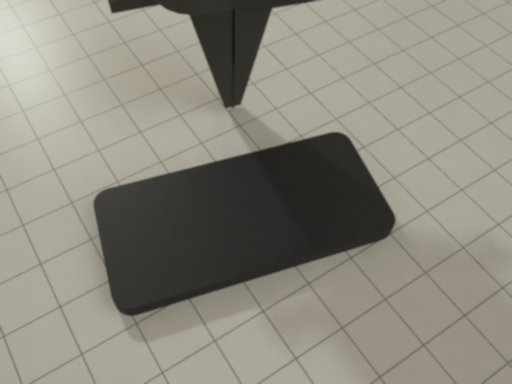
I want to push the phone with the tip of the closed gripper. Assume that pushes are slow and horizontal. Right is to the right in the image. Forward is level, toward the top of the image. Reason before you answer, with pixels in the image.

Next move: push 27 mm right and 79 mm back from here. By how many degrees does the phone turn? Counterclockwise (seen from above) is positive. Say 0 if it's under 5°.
Center of mass: (244, 214)
Path: (230, 101) to (278, 211)
Looking along the push, its line passes 17 mm left of the center of mass.
Pushing on the left turns it clockwise.
Answer: -23
